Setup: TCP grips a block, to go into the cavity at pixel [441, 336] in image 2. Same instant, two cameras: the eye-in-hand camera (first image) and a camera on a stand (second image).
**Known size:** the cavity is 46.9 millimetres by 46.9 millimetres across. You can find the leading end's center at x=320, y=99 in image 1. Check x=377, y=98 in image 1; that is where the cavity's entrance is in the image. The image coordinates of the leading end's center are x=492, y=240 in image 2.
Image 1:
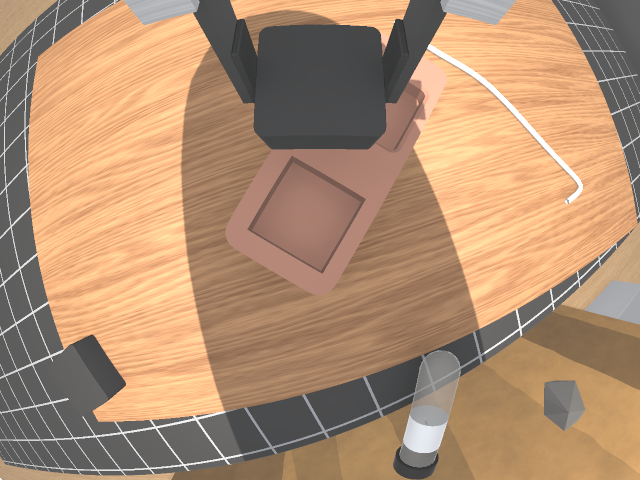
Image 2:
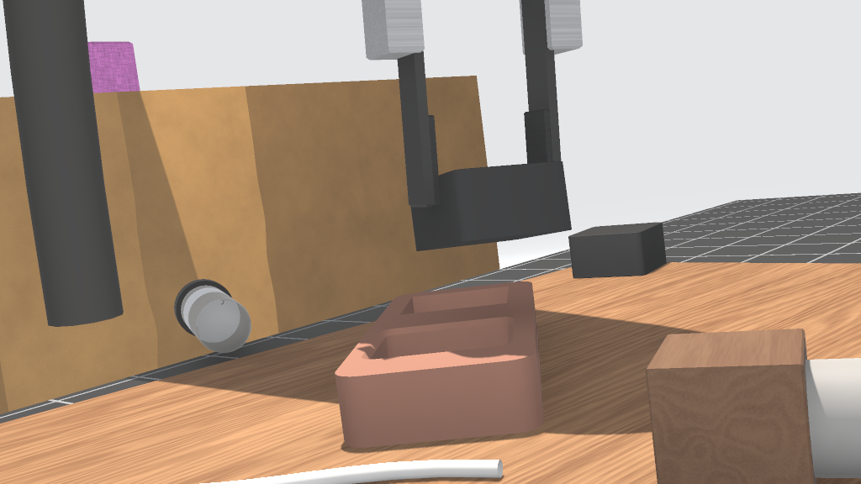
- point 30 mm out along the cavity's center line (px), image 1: x=392, y=70
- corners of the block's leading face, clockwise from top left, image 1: x=269, y=56, x=370, y=56, x=373, y=150, x=266, y=150
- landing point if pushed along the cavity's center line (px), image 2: x=500, y=313
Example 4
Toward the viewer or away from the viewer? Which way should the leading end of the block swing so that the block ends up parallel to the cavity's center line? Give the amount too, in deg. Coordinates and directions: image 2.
away, 7.5 degrees
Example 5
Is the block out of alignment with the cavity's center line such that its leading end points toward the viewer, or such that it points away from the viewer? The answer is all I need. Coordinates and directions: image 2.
toward
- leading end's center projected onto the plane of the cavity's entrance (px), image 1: x=317, y=123
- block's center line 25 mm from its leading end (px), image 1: x=320, y=75
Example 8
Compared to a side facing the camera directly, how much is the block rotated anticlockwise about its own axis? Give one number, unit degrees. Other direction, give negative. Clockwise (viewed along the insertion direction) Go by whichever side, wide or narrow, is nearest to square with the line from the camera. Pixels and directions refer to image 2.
27.9
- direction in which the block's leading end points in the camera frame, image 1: [0.00, -0.13, 0.99]
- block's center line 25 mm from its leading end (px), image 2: x=483, y=175
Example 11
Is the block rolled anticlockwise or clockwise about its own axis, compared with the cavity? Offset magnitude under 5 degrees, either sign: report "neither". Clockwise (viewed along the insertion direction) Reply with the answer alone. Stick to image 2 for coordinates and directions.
anticlockwise
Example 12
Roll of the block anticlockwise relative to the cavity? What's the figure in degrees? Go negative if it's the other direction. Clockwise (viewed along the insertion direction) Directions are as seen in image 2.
30.6
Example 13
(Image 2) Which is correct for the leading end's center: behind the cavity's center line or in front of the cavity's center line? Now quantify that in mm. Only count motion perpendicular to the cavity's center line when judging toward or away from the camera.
behind, 30.5 mm
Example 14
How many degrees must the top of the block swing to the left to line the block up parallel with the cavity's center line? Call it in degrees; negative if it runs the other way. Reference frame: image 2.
-0.4
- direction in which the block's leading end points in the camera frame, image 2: [0.13, 0.99, -0.03]
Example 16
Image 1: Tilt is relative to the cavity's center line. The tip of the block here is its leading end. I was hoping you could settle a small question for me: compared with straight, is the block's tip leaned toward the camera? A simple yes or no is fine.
No
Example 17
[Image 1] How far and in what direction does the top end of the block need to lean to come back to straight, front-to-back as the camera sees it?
7.5° away from the camera
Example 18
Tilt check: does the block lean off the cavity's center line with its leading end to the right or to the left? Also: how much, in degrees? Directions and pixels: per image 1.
right, 0.7 degrees
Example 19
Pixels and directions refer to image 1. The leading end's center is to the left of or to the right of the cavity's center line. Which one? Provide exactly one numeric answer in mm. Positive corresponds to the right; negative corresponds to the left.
-26.6
